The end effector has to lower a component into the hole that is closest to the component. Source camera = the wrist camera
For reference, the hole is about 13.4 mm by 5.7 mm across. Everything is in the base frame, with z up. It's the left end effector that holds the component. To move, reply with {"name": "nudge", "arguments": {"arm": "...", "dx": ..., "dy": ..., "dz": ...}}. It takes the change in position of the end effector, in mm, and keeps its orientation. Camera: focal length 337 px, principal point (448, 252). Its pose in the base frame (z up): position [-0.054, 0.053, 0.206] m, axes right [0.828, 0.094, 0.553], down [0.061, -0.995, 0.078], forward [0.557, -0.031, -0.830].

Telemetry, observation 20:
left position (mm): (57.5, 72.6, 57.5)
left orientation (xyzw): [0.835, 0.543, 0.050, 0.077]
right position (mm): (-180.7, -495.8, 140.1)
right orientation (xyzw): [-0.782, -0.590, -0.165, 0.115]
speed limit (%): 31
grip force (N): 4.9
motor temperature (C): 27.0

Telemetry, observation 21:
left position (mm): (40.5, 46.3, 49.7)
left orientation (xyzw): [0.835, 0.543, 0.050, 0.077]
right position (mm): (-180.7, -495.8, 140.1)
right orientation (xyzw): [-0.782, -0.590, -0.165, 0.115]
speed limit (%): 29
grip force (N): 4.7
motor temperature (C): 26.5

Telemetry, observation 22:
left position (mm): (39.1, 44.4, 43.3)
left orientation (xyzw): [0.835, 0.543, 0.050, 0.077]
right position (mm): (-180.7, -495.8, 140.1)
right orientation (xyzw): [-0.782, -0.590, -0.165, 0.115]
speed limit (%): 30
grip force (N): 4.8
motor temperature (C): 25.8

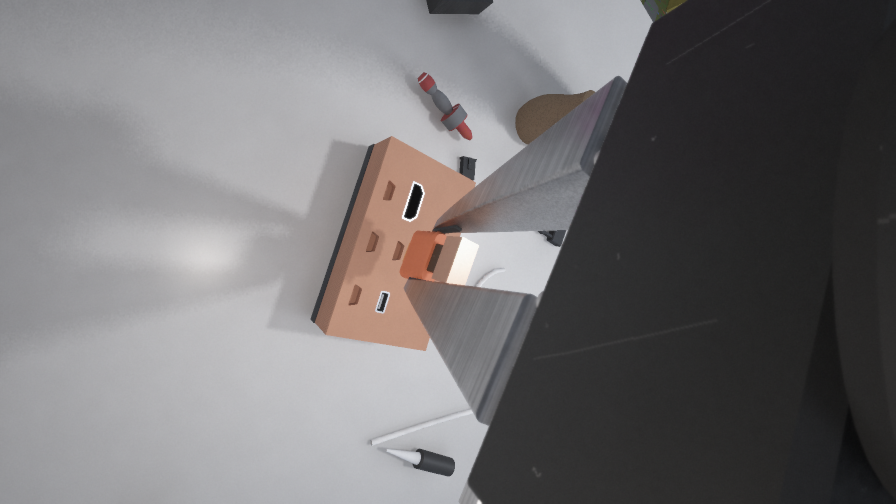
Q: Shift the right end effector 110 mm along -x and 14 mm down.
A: {"name": "nudge", "arguments": {"arm": "right", "dx": -110.0, "dy": 0.0, "dz": -14.0}}
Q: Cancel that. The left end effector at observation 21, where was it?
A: (40.5, 46.3, 49.7)
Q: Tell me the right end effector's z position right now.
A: 140.1 mm
